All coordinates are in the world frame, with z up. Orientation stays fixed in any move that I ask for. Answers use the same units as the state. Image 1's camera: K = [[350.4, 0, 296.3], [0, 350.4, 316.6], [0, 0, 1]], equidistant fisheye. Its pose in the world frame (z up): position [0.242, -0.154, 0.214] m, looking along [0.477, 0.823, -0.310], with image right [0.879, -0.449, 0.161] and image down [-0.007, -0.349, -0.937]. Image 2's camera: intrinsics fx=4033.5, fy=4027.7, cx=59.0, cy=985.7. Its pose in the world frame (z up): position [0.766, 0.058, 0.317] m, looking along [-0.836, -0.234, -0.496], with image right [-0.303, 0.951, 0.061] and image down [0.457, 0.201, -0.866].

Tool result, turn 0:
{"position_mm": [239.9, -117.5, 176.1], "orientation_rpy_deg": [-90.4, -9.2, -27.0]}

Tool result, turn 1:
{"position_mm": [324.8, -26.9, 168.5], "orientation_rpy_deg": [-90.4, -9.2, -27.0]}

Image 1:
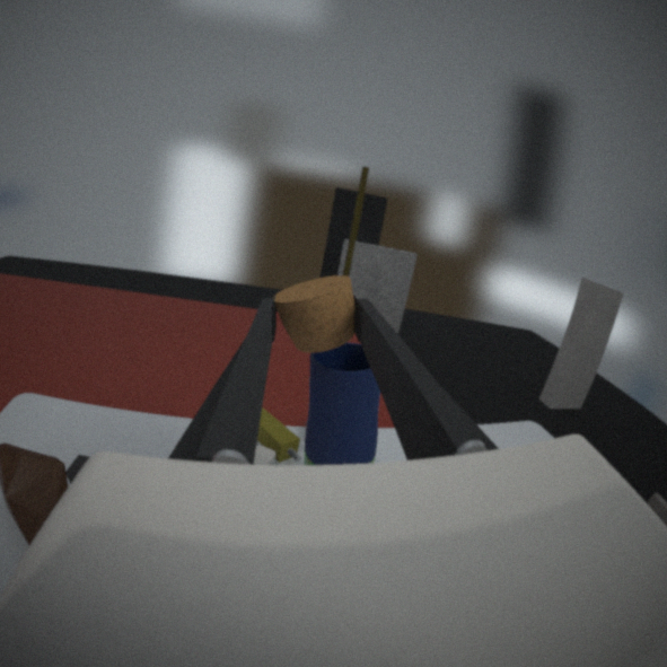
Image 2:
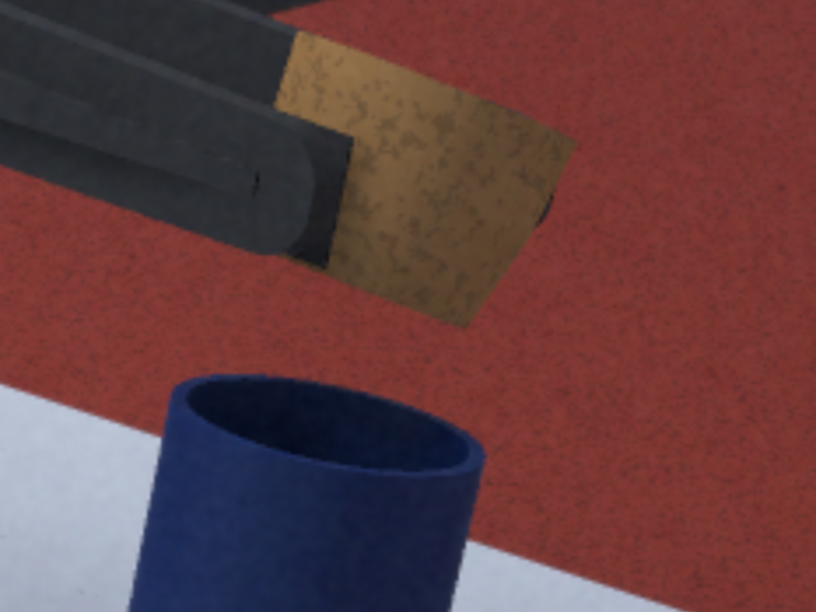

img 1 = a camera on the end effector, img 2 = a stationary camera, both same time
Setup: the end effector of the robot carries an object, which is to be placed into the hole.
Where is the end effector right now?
[324.8, -26.9, 168.5]
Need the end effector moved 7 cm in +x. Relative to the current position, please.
[70.0, 0.0, 0.0]
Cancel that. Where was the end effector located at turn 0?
[239.9, -117.5, 176.1]
